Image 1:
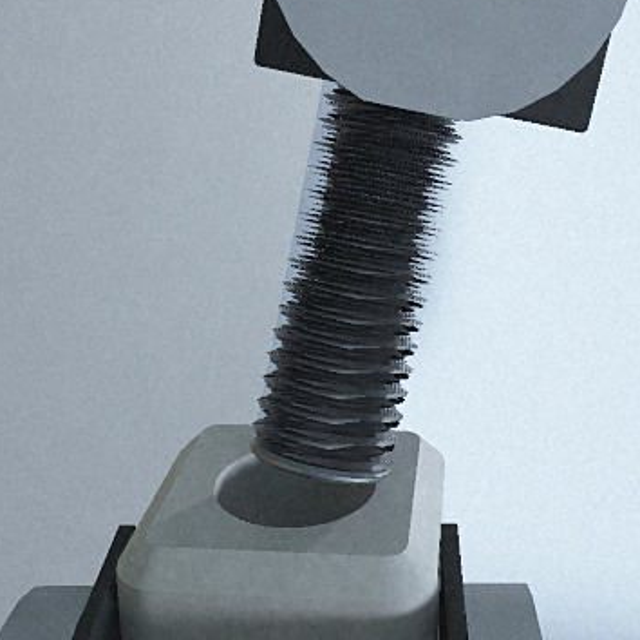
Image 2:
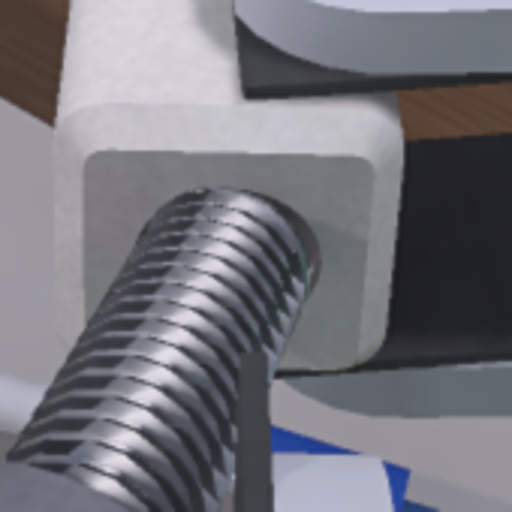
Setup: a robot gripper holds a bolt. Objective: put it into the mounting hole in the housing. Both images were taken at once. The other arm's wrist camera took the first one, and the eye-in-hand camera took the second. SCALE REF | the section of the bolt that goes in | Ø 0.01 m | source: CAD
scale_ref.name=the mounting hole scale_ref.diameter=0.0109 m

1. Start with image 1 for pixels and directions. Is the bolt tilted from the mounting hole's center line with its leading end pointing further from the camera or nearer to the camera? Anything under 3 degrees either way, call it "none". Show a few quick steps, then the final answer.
If it were straight, the bolt would be seen about 61° from end-on
It's seen about 76° from end-on
Its back end leans 76 - 61 = 15° further from the camera, so its leading end points nearer to the camera
Final answer: nearer
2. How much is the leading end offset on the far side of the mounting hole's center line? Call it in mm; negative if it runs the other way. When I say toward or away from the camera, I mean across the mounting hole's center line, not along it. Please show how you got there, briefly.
Image 1: leading end at [319, 462], mounting hole at [296, 483]
Image 2: leading end at [227, 261], mounting hole at [226, 263]
Let g be the gap along the axis, d the offset away from image 1's camera, and s the offset to the right in image 1
s ≈ 1.6 mm
In image 1 it looks 1.3 mm out along the axis: 0.87 g + 0.49 d - 0.01 s = 1.3
In image 2 it looks 0.0 mm across the axis (right is positive): -0.99 d - 0.13 s = 0.0
Solving: g = 1.6 mm, d = -0.2 mm
Final answer: -0.2
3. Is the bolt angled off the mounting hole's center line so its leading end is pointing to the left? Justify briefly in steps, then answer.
Leading end at [319, 462]
20 mm back along its center line: [381, 170]
If it were straight, that would be at [315, 171]
The difference has a component of 70.0 px to the right
At about 15.44 px/mm, that's 70.0 / 15.44 = 4.5 mm
Its back end leans asin(4.5 / 20) = 13° that way, so its leading end points to the left
Final answer: yes
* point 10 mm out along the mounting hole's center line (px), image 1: [293, 345]
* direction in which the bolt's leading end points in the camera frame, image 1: [-0.21, 0.98, -0.01]
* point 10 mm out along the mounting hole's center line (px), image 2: [228, 397]
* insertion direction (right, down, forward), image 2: [-0.01, -0.46, 0.89]
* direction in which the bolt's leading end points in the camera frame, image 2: [0.26, -0.27, 0.93]
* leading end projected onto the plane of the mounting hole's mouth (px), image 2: [227, 241]
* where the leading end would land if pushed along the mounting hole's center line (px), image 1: [319, 483]
